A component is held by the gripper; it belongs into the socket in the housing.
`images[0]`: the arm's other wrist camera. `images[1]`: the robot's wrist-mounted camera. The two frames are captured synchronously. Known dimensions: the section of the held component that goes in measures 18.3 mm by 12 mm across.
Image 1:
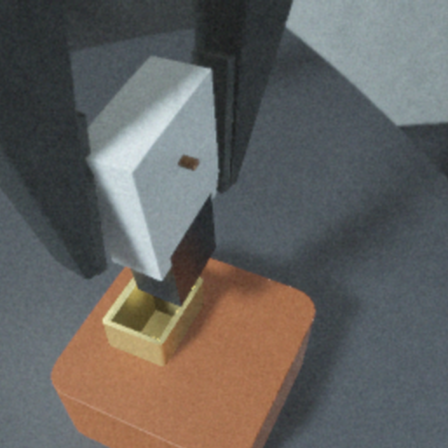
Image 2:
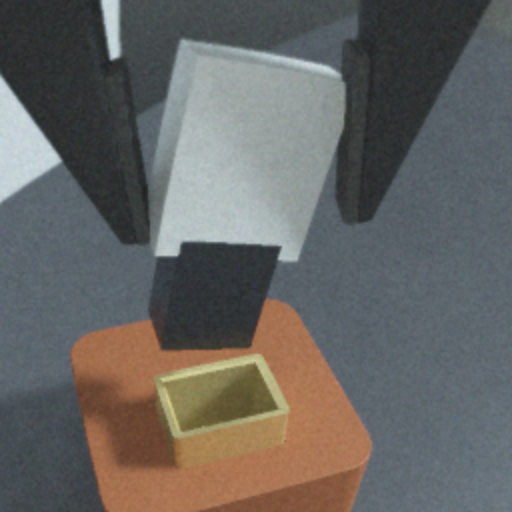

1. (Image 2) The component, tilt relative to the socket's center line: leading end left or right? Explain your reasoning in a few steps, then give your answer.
Leading end at x=198, y=332
50 mm back along its center line: x=262, y=84
If it were straight, that would be at x=203, y=86
The difference has a component of 60.1 px right
At about 6.56 px/mm, that's 60.1 / 6.56 = 9.2 mm
Its tail end leans asin(9.2 / 50) = 11° that way, so its leading end points left
Final answer: left

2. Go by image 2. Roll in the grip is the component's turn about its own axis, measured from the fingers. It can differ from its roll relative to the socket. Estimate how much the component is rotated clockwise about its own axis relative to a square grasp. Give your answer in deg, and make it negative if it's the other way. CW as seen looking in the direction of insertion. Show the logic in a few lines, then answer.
Across its leading end, its midline runs from x=155, y=332 to x=238, y=331
Square in the fingers, that would run from x=154, y=326 to x=240, y=337
So it's rolled about 14° counterclockwise
Final answer: -14

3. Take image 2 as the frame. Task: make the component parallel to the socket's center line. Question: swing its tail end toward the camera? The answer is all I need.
yes

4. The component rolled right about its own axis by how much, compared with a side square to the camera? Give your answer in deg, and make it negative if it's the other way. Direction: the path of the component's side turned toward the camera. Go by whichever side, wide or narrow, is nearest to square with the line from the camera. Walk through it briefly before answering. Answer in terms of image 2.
Across its leading end, its midline runs from x=155, y=332 to x=238, y=331
Square to the camera, that would run from x=155, y=322 to x=240, y=341
So it's rolled about 22° right
Final answer: +22

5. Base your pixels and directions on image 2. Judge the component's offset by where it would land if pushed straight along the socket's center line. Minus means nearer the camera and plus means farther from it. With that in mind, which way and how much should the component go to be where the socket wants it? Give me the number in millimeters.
-5.4 mm

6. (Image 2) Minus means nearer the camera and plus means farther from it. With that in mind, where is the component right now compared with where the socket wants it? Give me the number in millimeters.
+5.4 mm

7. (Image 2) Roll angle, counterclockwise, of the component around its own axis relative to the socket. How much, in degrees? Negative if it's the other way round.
-1
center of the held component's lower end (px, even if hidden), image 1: x=177, y=270
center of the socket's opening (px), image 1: x=153, y=299
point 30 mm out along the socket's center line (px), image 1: x=140, y=216
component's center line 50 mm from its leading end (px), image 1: x=145, y=125
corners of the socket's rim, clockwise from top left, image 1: x=149, y=265, x=195, y=281, x=158, y=338, x=110, y=319
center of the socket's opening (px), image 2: x=220, y=393
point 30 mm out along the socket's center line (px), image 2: x=224, y=275
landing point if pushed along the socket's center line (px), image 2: x=198, y=374
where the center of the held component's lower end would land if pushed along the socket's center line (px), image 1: x=180, y=300

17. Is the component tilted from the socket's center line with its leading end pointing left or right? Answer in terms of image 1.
right
